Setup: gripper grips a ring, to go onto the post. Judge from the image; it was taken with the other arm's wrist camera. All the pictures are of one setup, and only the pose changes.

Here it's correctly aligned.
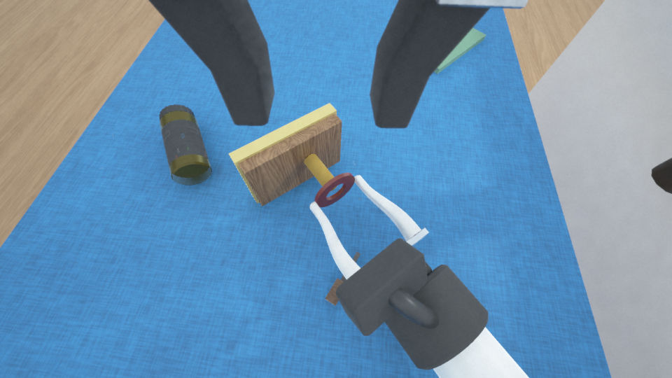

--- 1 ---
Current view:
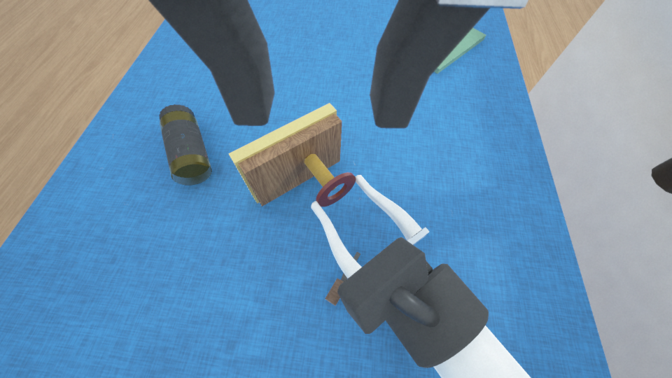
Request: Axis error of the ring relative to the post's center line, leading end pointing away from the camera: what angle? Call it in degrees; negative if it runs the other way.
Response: 0
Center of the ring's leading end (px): (334, 188)
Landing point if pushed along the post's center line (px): (334, 187)

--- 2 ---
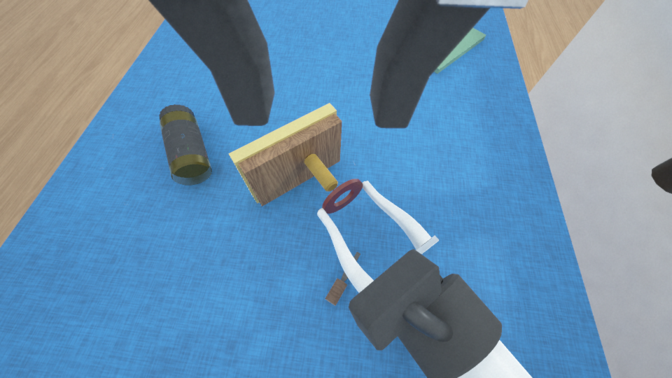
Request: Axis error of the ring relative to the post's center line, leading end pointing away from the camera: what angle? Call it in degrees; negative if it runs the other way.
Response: 0
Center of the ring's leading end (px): (341, 195)
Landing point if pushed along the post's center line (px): (334, 185)

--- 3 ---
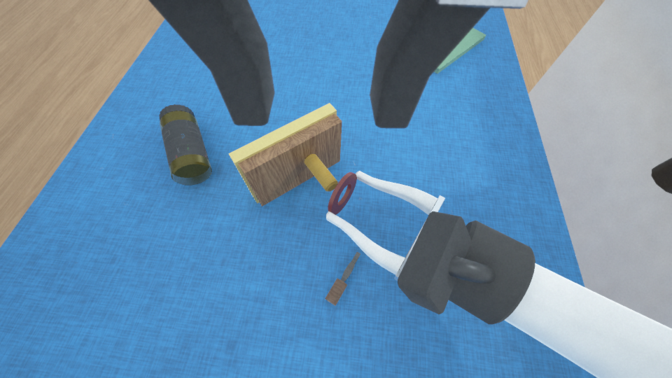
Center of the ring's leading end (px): (341, 192)
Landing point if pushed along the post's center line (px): (335, 186)

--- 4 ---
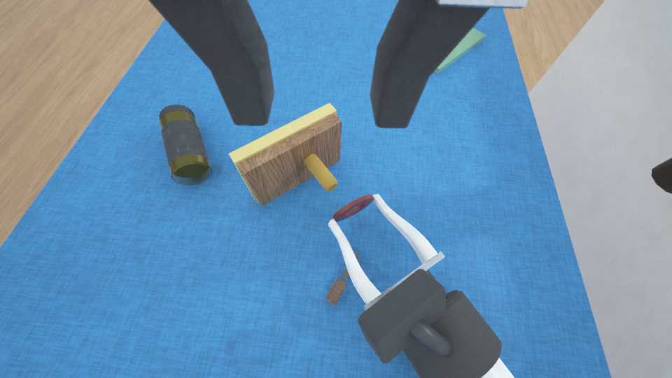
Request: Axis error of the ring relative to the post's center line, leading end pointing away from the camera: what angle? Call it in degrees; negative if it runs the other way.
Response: -6
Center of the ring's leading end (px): (352, 206)
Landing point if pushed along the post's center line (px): (338, 189)

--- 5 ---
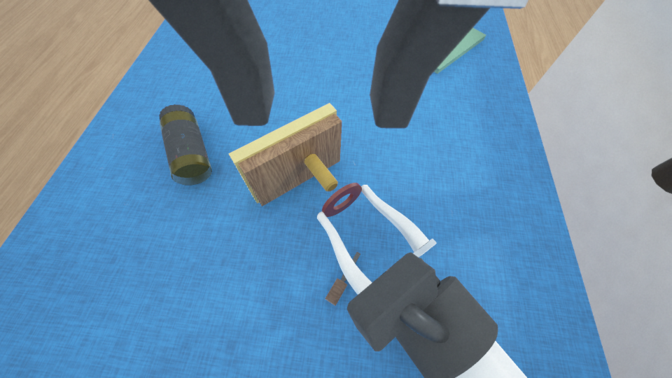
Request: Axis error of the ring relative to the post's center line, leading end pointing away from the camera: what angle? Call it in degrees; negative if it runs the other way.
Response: 0
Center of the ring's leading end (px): (340, 198)
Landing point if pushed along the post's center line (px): (333, 189)

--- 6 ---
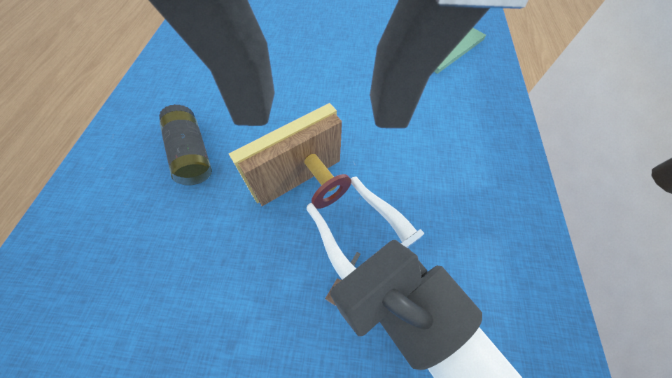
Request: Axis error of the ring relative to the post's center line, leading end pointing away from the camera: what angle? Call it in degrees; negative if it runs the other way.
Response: 0
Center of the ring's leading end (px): (330, 190)
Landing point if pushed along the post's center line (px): (330, 190)

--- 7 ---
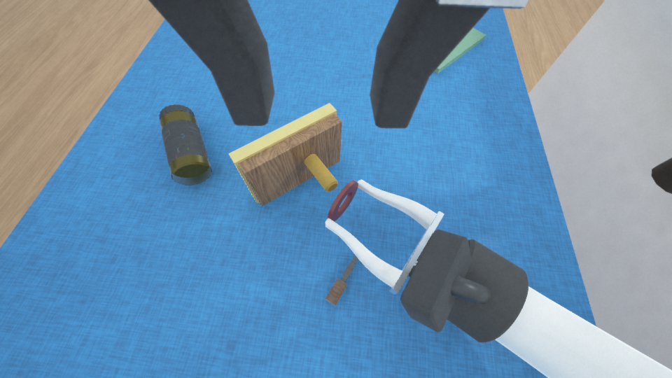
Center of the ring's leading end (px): (341, 200)
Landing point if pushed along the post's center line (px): (332, 188)
